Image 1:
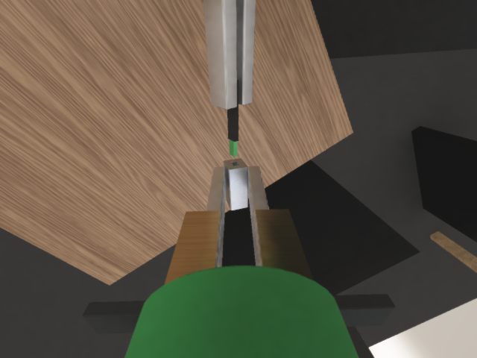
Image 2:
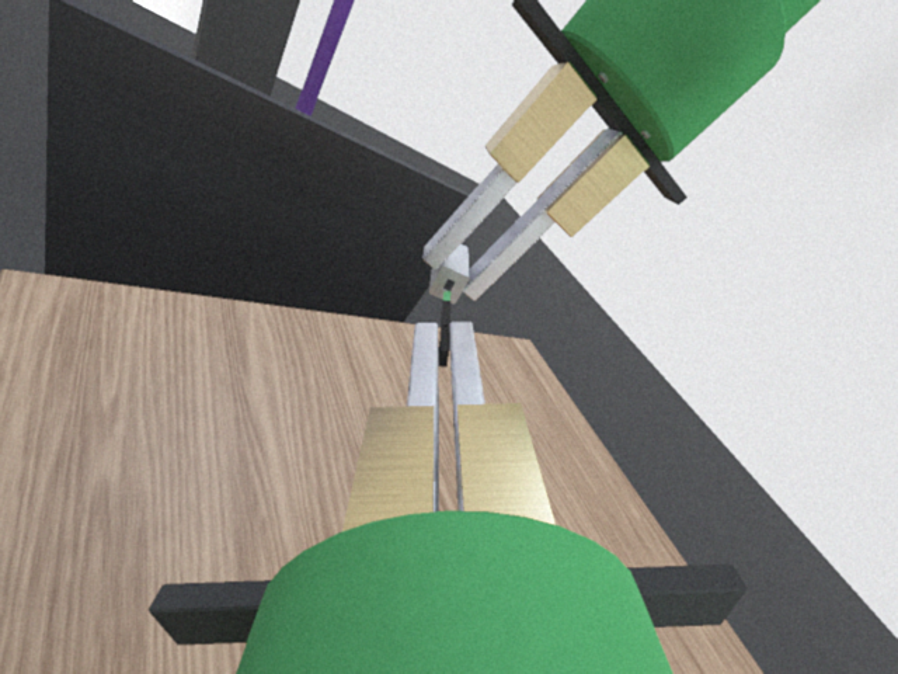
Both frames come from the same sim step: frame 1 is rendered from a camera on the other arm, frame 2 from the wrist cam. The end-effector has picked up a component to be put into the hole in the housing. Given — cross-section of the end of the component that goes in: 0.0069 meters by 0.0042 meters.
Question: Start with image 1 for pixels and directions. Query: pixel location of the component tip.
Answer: (233, 155)

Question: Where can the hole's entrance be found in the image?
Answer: (235, 163)

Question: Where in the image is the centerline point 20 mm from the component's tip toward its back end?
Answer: (233, 134)

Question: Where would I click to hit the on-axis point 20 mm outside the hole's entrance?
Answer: (234, 143)

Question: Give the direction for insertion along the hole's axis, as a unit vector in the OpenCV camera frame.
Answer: [0.03, 0.87, 0.49]

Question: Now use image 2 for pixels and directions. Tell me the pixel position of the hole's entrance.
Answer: (449, 285)

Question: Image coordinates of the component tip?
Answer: (446, 296)

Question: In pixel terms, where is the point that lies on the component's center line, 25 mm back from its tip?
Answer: (445, 317)

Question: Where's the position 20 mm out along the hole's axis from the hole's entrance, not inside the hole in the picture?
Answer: (448, 302)

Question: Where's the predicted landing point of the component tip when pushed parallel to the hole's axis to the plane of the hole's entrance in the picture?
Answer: (447, 290)

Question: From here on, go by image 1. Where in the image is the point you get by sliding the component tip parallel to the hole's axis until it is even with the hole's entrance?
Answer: (233, 162)

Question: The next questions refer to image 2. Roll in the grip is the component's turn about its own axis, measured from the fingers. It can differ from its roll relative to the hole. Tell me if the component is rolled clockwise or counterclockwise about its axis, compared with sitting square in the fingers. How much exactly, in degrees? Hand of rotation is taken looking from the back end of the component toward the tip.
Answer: Hard to tell from this view: somewhere between 31° clockwise and 3° counterclockwise. I'd look again from closer, or from another side.

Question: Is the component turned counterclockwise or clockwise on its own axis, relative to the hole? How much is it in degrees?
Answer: Can't tell exactly from this view: somewhere between 7° counterclockwise and 40° counterclockwise. A closer look or another angle would help.

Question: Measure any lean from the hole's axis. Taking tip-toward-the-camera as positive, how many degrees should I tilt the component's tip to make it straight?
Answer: 3 degrees

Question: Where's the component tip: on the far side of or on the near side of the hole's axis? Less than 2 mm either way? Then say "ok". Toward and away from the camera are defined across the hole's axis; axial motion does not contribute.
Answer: far side

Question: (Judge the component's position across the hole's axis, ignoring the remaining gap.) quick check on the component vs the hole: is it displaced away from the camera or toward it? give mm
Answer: away from the camera, 3.3 mm

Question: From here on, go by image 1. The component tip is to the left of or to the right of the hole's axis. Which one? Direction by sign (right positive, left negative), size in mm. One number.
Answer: -1.2

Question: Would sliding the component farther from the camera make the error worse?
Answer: Yes
